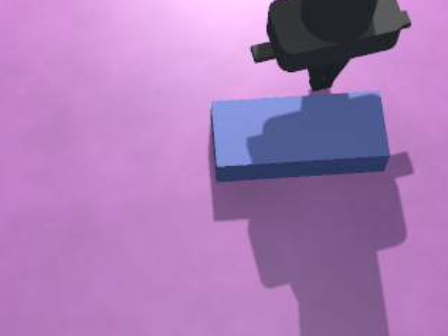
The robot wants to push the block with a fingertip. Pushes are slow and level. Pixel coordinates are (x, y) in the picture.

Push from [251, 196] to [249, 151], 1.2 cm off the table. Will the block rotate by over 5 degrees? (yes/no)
yes
